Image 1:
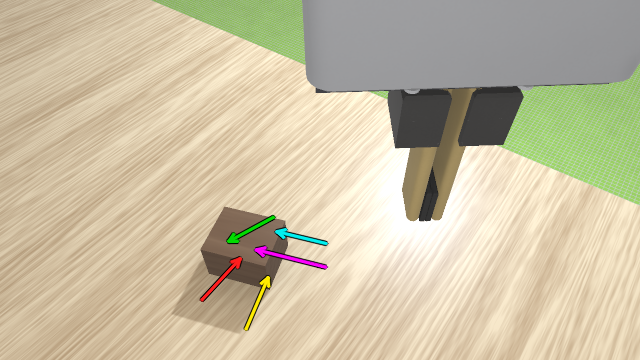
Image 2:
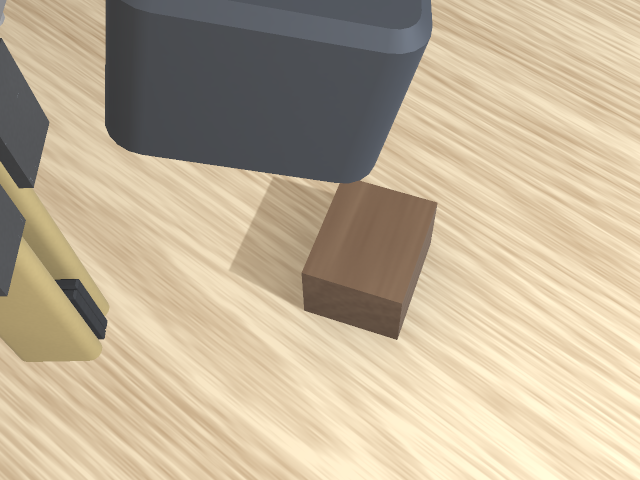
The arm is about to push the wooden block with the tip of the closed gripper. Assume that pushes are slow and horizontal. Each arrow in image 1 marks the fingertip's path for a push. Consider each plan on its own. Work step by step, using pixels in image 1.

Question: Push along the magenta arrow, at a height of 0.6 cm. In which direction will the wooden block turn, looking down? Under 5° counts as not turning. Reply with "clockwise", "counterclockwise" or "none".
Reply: Center of mass: (246, 247)
Path: (325, 267) to (256, 249)
Looking along the push, its line passes 0.6 cm right of the center of mass.
Pushing on the right turns it counterclockwise.
Answer: counterclockwise

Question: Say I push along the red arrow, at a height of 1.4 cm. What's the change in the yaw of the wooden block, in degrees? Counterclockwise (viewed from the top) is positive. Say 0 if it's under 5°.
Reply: Center of mass: (246, 247)
Path: (202, 299) to (240, 258)
Looking along the push, its line passes 0.1 cm right of the center of mass.
That leaves almost no lever to turn it.
Answer: 0
